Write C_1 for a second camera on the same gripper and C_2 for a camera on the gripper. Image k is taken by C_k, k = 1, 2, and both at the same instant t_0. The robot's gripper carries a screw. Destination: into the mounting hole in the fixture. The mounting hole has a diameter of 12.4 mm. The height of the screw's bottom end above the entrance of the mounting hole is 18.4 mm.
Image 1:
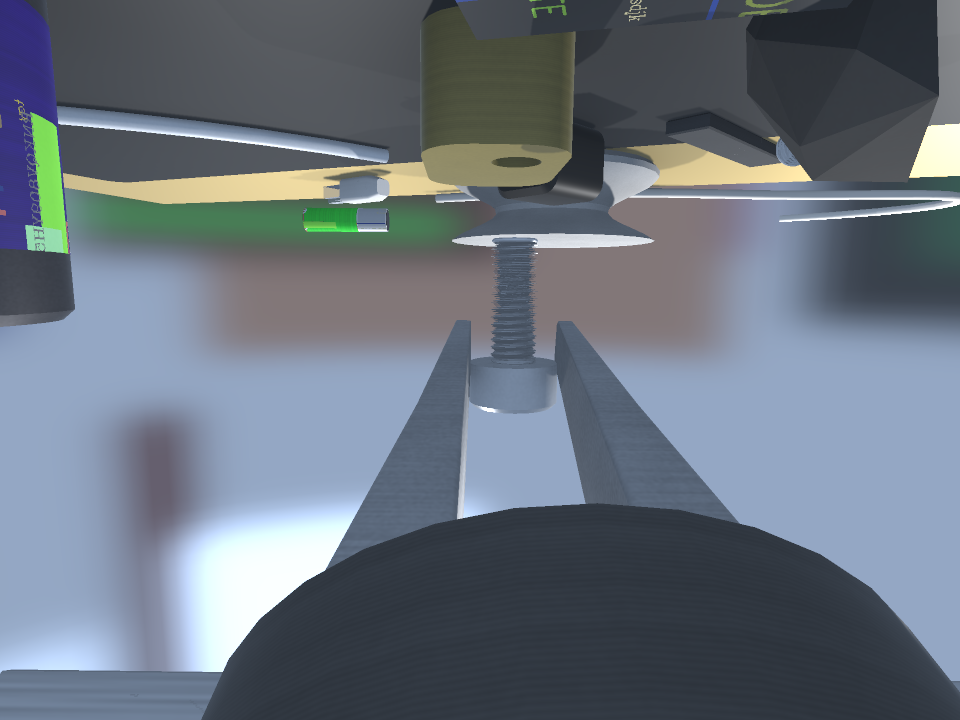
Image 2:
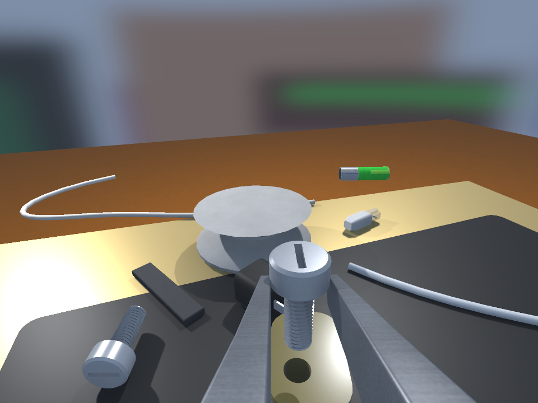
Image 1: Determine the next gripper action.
It's lined up and straight, so guide it straight in.

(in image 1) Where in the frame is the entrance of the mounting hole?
[516, 162]

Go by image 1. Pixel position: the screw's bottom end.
[515, 238]

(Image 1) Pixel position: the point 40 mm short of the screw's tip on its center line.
[512, 395]

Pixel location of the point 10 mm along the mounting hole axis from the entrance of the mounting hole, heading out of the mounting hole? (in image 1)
[515, 204]

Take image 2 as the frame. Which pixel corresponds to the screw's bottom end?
[298, 339]

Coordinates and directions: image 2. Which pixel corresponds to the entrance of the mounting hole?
[297, 369]

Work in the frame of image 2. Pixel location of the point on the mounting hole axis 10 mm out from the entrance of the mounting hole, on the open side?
[297, 354]

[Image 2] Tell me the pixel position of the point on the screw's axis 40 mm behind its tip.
[299, 261]

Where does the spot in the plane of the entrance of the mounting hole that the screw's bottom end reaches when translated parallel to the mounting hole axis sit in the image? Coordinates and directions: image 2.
[297, 369]

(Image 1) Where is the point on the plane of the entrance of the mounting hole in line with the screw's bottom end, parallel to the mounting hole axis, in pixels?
[516, 162]
